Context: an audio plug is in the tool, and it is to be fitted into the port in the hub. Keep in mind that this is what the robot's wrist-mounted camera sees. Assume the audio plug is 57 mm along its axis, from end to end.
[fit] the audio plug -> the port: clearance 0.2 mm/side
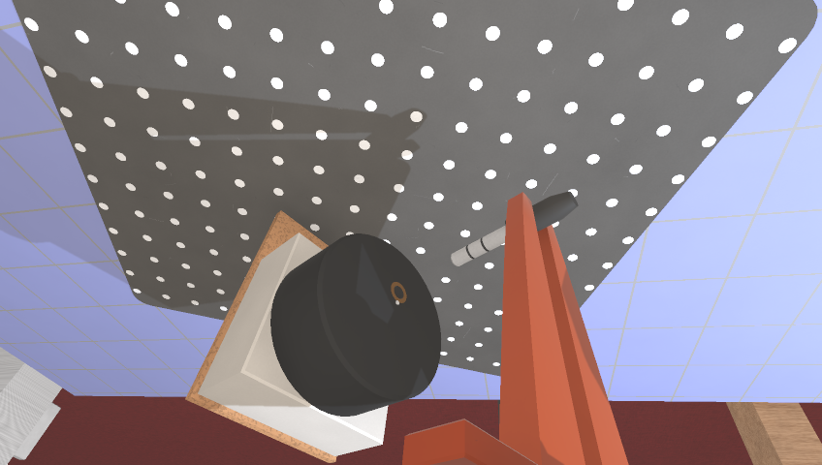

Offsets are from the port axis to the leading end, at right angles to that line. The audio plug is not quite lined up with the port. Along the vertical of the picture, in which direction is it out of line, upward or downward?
Upward
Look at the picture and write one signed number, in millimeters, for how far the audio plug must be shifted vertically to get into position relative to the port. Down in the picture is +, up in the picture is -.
+2 mm
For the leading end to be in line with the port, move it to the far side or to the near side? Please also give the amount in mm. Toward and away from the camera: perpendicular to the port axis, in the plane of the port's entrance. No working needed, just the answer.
near side, 2 mm
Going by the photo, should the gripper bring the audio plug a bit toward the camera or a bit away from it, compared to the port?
A bit toward the camera, 2 mm.
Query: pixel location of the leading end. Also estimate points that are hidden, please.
[453, 260]
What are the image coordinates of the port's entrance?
[398, 292]
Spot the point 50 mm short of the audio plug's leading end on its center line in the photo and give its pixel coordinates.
[557, 207]
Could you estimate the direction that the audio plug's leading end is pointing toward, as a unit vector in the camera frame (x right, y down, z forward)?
[-0.73, 0.44, 0.51]
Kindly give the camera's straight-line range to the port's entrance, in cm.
20.8 cm
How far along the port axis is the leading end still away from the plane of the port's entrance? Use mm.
34 mm
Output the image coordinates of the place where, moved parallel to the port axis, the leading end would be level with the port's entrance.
[399, 288]
